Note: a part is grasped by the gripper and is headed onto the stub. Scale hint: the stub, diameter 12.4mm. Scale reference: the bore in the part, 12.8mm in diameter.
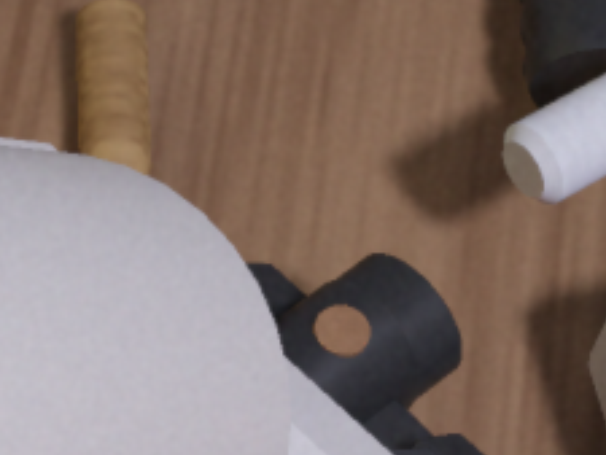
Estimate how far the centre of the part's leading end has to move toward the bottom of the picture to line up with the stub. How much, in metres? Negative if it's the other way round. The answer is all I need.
-0.010
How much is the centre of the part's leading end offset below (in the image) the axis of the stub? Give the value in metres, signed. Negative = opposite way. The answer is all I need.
+0.010
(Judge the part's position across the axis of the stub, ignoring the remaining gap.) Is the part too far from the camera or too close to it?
Too far from the camera, by 9 mm.
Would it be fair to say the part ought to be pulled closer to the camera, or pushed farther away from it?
pulled
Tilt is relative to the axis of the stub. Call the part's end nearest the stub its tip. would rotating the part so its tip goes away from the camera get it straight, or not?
no
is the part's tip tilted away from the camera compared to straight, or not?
yes
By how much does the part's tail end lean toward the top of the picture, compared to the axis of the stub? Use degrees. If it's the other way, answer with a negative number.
-7.0
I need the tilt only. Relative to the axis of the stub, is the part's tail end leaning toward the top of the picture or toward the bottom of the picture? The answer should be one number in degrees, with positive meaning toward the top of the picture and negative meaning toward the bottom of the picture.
-7.0
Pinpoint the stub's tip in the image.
(523, 169)
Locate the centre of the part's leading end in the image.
(411, 312)
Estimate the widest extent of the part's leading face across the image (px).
144 px
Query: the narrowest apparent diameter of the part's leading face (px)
66 px
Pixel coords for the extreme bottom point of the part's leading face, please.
(453, 370)
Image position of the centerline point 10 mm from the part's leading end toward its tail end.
(359, 351)
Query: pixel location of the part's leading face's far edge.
(382, 327)
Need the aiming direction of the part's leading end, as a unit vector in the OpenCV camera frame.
[0.77, -0.54, 0.33]
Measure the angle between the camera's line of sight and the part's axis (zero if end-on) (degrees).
62.7 degrees
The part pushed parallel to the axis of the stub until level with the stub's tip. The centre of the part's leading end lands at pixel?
(529, 246)
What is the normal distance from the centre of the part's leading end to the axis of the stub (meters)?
0.014 m
